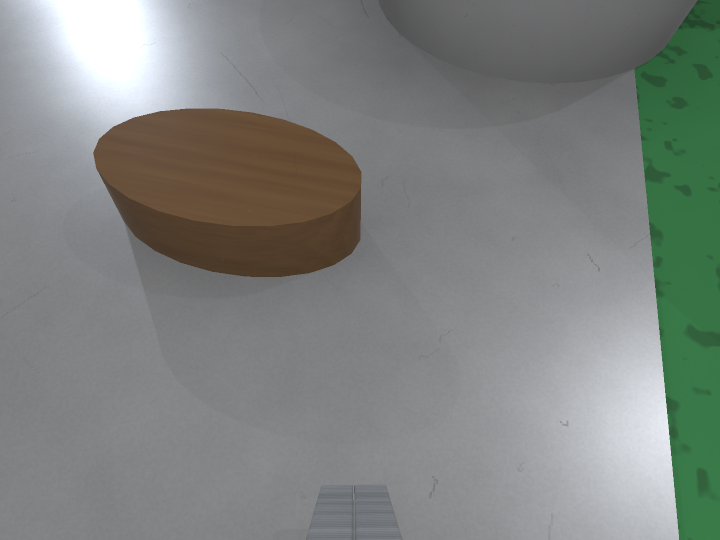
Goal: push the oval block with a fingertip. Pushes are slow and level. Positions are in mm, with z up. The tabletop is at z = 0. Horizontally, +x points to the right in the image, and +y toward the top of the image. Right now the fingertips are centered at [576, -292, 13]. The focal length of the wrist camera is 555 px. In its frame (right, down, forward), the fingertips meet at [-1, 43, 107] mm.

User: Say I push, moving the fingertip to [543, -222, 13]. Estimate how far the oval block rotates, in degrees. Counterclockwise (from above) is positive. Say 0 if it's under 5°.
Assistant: 0

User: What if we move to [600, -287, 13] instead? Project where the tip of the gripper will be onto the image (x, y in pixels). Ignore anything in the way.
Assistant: [477, 465]
